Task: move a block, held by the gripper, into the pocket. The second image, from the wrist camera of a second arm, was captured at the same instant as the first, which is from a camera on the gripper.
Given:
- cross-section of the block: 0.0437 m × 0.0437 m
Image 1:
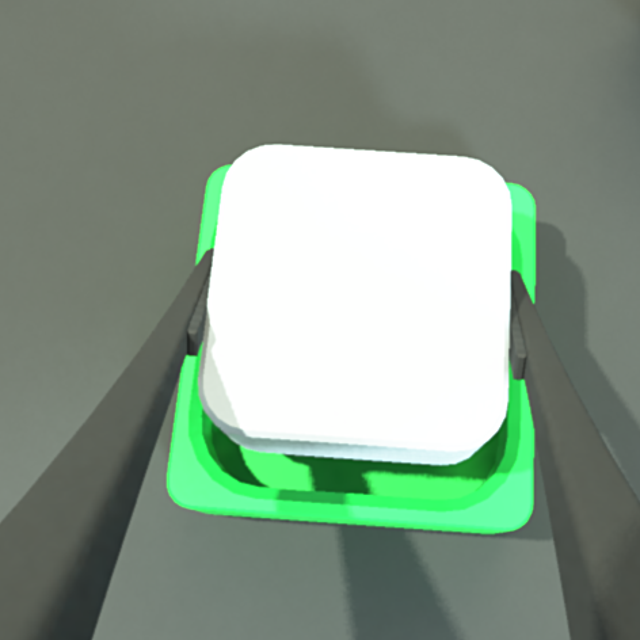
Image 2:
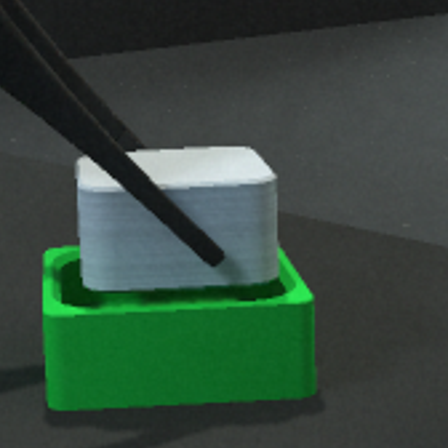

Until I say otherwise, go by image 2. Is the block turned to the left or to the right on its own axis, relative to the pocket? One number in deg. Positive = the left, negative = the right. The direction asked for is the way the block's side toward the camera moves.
0
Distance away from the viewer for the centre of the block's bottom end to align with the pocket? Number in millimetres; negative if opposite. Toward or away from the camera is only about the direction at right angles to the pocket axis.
-0.3
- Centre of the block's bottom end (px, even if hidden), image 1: (360, 323)
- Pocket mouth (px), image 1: (360, 335)
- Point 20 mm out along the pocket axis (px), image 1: (360, 307)
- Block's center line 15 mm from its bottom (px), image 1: (360, 302)
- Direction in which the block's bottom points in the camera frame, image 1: [-0.01, 0.37, 0.93]
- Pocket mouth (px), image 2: (168, 271)
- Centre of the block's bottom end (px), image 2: (175, 265)
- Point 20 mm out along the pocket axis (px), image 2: (164, 187)
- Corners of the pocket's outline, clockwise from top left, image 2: (59, 250), (259, 240), (295, 296), (60, 308)
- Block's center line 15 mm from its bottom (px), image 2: (172, 202)
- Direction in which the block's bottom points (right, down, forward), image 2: [0.05, 0.98, 0.17]
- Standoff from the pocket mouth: 1.5 mm
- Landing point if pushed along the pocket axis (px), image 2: (175, 271)
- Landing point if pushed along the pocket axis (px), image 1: (360, 325)
